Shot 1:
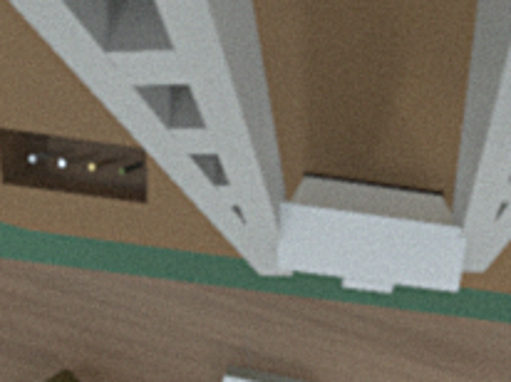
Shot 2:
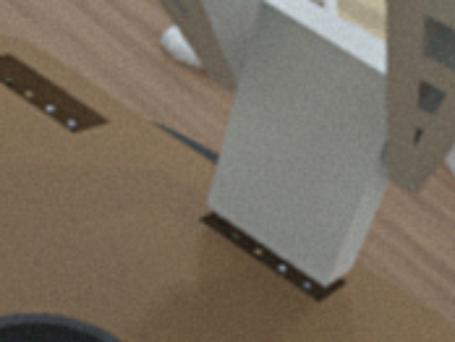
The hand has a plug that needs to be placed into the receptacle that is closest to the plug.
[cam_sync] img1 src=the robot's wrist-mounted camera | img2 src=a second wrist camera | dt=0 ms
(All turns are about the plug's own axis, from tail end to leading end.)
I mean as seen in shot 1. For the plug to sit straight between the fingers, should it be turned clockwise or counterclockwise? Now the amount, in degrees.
8° counterclockwise
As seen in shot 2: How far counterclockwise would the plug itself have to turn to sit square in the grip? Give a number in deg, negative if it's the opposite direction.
+8
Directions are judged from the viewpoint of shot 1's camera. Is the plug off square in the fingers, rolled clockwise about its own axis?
Yes
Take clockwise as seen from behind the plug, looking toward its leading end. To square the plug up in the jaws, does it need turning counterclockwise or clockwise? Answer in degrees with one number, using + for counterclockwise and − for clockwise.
+8
